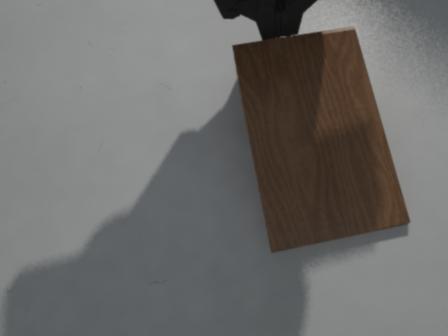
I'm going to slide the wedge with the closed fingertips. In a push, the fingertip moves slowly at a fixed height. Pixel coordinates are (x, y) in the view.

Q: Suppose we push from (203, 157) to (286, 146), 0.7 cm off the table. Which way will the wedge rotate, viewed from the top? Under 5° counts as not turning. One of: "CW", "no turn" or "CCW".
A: CCW
